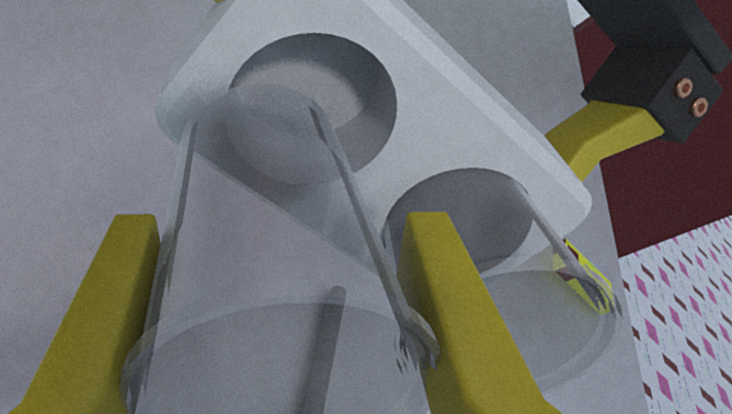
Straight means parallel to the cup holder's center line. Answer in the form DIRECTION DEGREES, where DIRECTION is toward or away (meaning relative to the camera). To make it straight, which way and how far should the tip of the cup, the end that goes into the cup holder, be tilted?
away 2.7

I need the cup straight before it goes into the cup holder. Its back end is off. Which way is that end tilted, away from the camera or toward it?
Away from the camera.

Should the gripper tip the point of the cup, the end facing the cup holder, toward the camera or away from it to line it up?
Away from it

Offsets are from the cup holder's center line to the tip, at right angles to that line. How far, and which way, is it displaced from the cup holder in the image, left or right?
10 mm left

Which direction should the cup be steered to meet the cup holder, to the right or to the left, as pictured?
It should be steered to the right.

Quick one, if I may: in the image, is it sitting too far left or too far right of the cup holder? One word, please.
left

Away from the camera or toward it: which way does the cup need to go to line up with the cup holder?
toward

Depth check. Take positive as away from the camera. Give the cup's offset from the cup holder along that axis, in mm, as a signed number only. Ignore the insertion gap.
+7

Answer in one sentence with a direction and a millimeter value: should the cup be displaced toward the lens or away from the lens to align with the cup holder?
It should be displaced 7 mm toward the lens.

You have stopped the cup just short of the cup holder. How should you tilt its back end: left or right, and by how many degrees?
Left, 5.0°

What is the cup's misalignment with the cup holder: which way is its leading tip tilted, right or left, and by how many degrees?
Left, 5.0 degrees
